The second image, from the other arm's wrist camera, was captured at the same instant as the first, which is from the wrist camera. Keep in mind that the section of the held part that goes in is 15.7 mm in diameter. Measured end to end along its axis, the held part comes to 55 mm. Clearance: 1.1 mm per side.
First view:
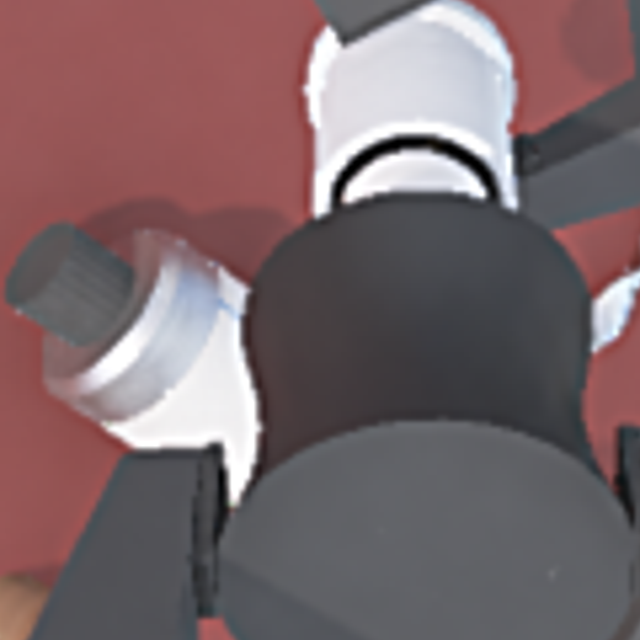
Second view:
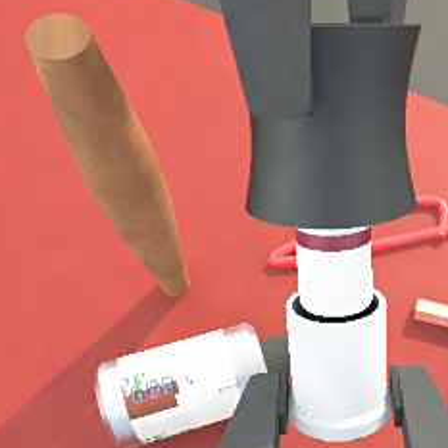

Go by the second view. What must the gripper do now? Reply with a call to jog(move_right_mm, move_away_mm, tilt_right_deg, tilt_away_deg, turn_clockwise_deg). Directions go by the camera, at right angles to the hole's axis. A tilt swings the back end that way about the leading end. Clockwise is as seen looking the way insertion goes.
jog(0.0, -0.1, 0, 0, 0)
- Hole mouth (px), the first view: [415, 208]
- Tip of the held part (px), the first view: [414, 210]
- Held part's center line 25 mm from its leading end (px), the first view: [419, 353]
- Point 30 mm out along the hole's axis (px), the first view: [422, 383]
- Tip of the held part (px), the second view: [336, 301]
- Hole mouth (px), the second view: [336, 303]
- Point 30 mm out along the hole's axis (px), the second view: [330, 166]
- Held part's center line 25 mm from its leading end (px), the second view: [331, 189]
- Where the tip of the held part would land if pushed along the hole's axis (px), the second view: [336, 302]
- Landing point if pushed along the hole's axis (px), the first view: [414, 208]

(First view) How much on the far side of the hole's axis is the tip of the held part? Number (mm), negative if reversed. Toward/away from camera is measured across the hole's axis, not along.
0
